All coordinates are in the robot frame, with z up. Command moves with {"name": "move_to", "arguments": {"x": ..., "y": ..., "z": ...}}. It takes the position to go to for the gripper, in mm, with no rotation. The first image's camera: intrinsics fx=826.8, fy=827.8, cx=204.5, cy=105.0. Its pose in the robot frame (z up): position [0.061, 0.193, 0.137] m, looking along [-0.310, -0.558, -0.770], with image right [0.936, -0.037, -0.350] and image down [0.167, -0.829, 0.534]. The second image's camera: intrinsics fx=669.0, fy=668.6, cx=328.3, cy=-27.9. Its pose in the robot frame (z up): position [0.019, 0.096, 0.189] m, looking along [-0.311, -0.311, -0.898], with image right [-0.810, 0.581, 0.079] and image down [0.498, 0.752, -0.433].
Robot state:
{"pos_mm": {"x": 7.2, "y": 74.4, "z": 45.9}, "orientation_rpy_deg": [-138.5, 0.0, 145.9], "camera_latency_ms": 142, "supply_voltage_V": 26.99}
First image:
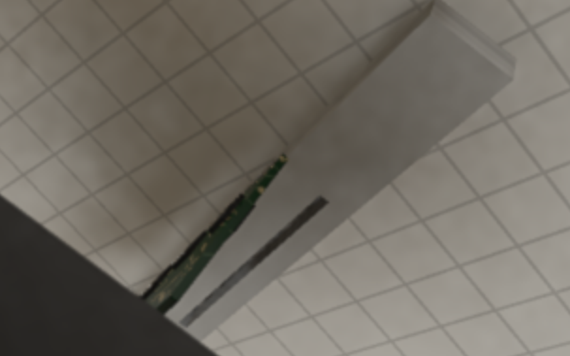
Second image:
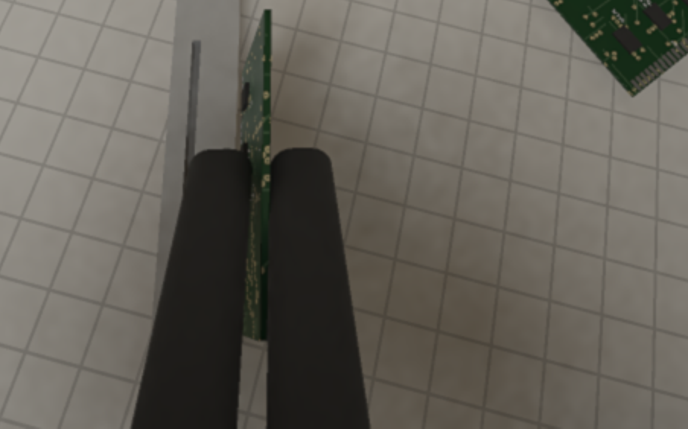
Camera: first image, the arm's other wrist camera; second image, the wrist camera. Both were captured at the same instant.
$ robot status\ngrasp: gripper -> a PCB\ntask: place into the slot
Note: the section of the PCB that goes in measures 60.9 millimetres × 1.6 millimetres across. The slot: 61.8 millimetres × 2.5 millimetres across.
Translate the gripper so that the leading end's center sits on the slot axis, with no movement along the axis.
{"name": "move_to", "arguments": {"x": 12.4, "y": 56.4, "z": 45.9}}
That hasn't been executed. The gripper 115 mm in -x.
{"name": "move_to", "arguments": {"x": -107.8, "y": 74.4, "z": 45.9}}
